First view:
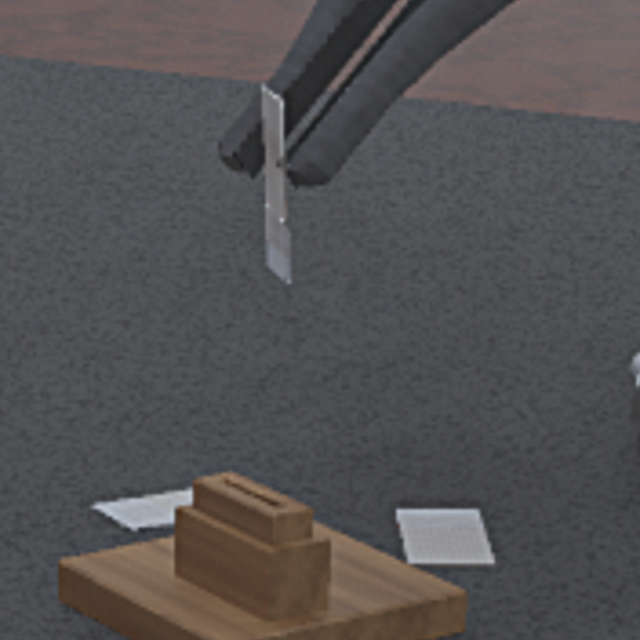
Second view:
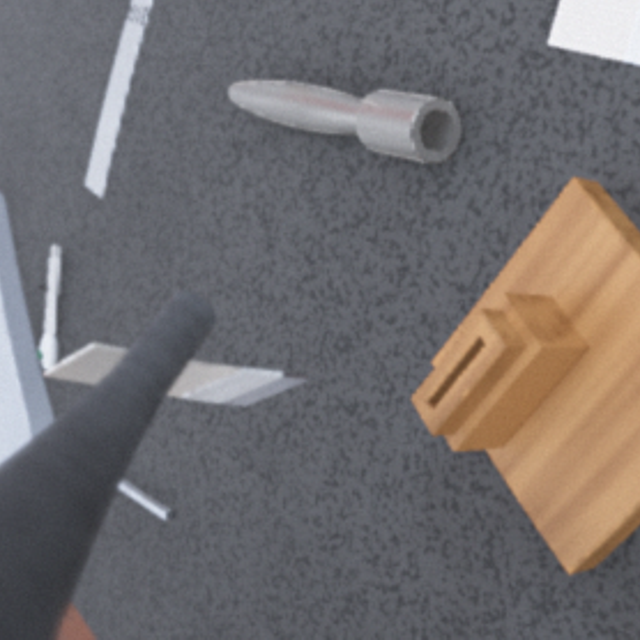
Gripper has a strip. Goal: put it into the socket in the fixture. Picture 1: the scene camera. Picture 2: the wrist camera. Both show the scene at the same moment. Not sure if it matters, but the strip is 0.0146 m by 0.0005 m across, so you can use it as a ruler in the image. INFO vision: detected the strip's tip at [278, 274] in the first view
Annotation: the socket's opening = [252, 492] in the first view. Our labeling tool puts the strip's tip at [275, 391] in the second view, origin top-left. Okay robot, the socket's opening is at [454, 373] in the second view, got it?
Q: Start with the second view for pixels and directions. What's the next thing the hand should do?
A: Swing the strip's rear end 3° down in the image, pivoting on its tip. Turn it 24° counterclockwise, as seen from its rear end. Shift the strip 0.31 cm up in the image and 0.35 cm away from the camera. Then guide it straight in.
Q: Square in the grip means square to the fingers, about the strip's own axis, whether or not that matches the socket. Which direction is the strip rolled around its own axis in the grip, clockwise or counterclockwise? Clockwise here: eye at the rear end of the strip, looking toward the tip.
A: clockwise
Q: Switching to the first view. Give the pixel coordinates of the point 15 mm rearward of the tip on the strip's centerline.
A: [275, 180]
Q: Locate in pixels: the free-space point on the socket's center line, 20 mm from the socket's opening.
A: [255, 369]
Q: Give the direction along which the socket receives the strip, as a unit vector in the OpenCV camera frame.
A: [-0.01, 0.99, 0.17]
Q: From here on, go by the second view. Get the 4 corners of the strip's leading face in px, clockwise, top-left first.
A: [245, 401], [308, 375], [308, 380], [245, 405]
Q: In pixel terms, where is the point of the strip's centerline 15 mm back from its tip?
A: [172, 378]
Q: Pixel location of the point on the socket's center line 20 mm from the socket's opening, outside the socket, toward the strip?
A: [349, 371]
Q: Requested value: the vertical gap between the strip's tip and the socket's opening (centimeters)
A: 3.46 cm
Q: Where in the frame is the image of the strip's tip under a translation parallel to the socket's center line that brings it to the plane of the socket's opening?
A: [470, 394]
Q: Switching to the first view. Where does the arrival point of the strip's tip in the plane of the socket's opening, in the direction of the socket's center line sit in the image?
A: [274, 486]
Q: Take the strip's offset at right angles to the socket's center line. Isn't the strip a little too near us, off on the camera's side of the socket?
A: No
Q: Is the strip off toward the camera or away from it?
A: away
